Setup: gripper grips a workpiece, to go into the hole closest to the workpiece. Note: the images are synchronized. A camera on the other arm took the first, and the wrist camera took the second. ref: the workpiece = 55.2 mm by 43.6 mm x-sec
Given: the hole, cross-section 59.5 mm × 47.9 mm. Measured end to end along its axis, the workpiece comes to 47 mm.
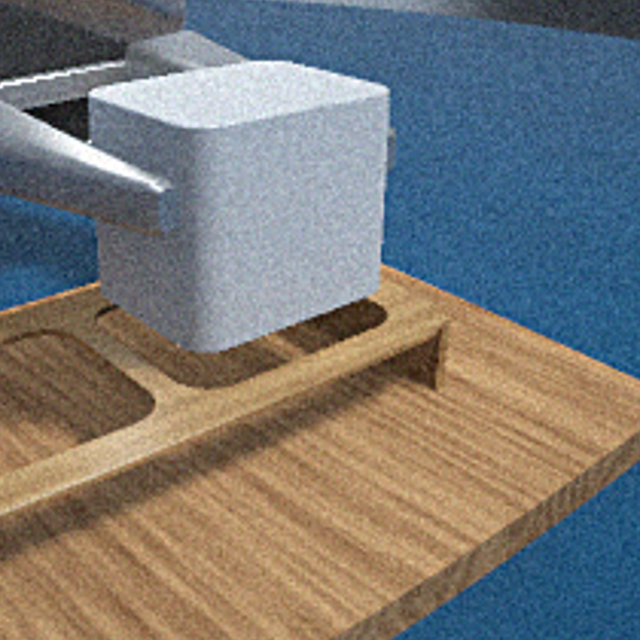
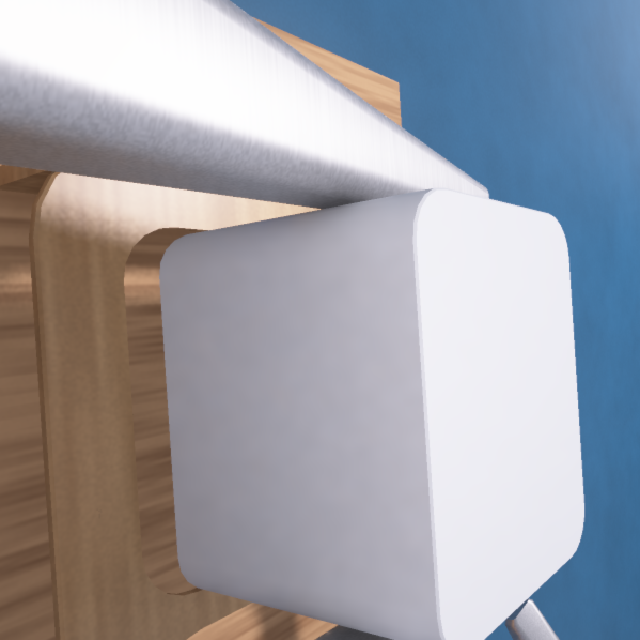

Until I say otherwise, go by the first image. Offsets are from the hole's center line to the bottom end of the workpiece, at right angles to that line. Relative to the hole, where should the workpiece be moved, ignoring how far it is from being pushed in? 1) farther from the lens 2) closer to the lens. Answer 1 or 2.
2
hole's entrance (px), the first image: [241, 315]
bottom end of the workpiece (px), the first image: [240, 288]
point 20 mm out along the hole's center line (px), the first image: [241, 235]
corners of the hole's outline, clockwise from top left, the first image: [80, 314], [273, 253], [404, 316], [199, 398]
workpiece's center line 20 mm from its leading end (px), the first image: [240, 206]
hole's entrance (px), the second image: [261, 396]
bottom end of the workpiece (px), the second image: [282, 396]
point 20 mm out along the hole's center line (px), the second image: [342, 397]
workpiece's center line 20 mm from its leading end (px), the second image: [369, 397]
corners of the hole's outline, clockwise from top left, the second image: [119, 222], [341, 242], [359, 517], [146, 615]
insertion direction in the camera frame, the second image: [-0.86, 0.05, 0.51]
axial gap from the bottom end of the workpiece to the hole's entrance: 7 mm
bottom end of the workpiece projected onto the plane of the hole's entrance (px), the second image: [257, 395]
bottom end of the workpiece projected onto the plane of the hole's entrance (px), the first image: [240, 313]
